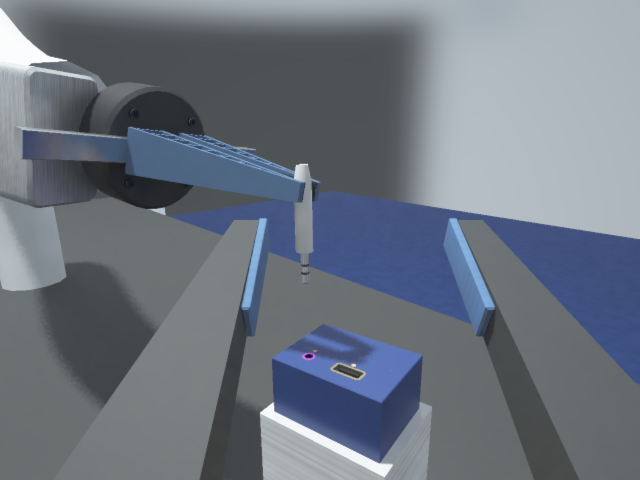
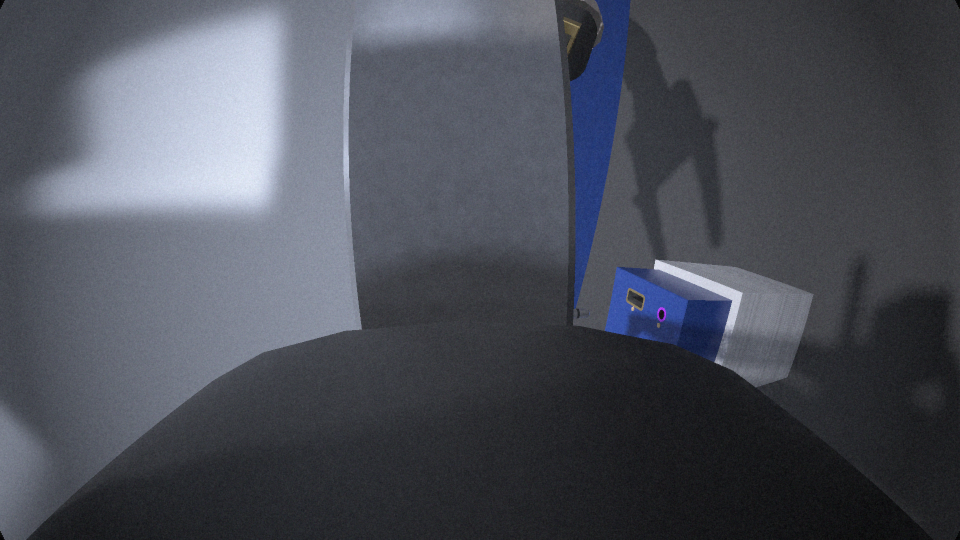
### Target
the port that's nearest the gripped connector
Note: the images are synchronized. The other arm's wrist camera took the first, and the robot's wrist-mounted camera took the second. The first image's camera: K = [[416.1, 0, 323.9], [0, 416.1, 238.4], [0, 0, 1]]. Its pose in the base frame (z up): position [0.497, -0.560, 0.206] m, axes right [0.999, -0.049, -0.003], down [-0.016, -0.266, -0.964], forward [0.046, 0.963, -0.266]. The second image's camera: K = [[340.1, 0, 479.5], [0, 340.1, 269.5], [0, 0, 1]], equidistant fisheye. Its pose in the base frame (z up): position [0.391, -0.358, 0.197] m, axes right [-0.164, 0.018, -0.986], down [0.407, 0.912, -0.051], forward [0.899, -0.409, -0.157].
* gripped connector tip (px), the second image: (587, 312)
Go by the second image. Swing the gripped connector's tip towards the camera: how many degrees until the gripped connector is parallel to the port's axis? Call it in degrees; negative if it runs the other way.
2
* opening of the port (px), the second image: (661, 314)
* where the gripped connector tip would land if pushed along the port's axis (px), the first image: (306, 356)
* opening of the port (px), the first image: (308, 356)
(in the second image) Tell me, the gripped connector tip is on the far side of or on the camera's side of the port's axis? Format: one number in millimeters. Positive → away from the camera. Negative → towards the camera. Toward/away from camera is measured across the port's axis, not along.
-1
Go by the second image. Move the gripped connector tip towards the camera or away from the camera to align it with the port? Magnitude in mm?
away, 1 mm
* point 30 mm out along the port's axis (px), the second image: (600, 314)
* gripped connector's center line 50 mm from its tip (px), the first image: (302, 165)
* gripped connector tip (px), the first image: (305, 283)
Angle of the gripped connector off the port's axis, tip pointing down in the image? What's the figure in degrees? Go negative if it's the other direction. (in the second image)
-3
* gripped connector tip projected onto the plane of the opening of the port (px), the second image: (662, 312)
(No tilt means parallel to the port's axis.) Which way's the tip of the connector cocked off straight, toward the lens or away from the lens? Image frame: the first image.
Toward
